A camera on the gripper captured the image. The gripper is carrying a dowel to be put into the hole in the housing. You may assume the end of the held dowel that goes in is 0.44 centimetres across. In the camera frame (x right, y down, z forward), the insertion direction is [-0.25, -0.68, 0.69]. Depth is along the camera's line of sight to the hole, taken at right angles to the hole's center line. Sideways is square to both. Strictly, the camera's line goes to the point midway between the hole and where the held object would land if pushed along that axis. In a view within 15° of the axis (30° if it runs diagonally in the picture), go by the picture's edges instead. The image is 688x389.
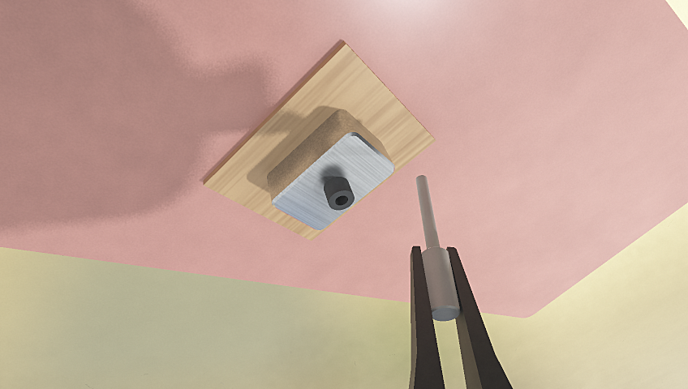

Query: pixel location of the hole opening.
(341, 200)
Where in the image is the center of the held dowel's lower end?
(421, 179)
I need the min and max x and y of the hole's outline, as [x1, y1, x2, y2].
[335, 195, 348, 205]
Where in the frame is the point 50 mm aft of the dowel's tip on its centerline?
(441, 295)
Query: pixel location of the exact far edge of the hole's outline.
(344, 204)
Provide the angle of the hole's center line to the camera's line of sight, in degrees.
47°
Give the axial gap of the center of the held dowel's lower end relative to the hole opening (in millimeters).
8.1 mm
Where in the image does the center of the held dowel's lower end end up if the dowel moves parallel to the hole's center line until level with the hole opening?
(413, 166)
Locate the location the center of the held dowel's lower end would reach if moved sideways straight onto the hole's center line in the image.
(346, 214)
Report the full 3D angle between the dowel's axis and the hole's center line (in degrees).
16°
